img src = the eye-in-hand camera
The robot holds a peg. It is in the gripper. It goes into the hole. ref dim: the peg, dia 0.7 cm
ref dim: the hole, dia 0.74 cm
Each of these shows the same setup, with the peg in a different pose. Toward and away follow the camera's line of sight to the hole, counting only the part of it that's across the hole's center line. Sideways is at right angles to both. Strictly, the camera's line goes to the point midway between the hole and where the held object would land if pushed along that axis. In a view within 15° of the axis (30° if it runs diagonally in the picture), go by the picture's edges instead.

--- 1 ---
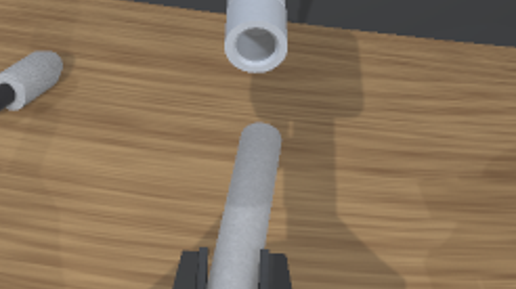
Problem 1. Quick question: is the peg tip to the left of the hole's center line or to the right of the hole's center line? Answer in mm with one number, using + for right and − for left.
+1.0
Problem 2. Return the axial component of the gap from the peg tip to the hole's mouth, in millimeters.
18.8 mm

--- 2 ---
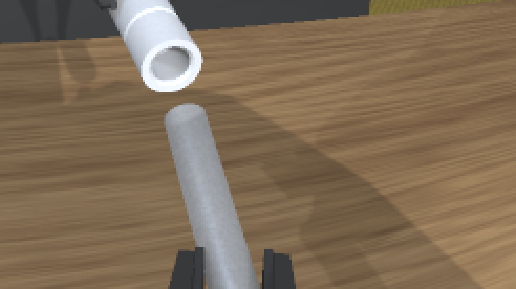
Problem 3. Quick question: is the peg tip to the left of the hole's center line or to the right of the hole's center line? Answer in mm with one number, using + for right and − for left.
-2.3
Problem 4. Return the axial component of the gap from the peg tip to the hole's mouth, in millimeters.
17.1 mm

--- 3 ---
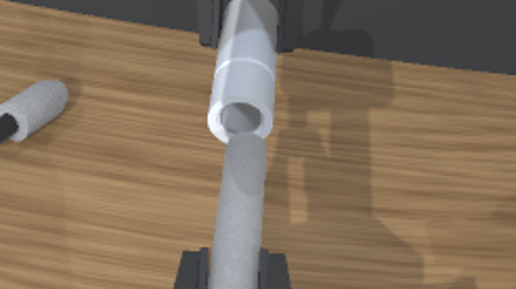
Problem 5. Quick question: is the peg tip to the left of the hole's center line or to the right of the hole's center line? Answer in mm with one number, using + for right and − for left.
+1.5
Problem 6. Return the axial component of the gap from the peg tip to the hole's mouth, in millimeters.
6.5 mm

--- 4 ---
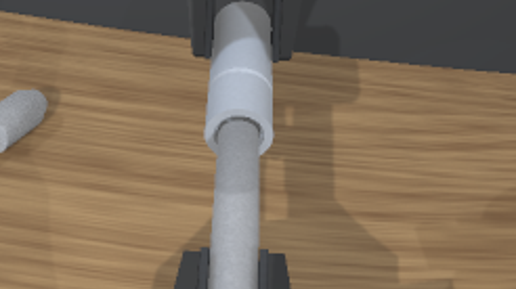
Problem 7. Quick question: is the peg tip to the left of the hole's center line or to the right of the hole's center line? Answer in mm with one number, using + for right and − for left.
0.0
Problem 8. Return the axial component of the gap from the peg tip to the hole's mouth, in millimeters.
0.2 mm

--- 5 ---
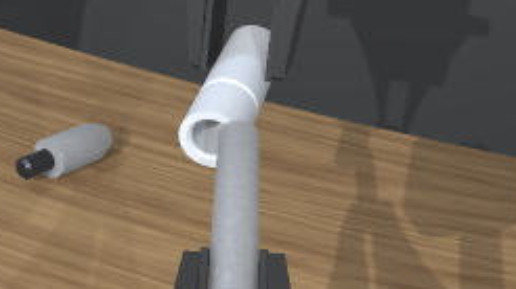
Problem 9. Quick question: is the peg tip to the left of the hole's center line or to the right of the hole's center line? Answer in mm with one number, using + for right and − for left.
+4.0
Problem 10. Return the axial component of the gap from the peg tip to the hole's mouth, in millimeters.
1.0 mm

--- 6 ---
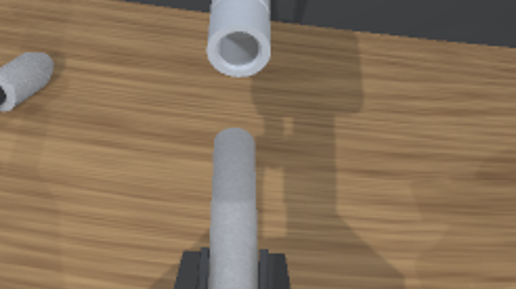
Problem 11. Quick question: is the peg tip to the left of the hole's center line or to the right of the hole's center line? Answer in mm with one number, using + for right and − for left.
-0.1
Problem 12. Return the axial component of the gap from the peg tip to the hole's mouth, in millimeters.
17.0 mm
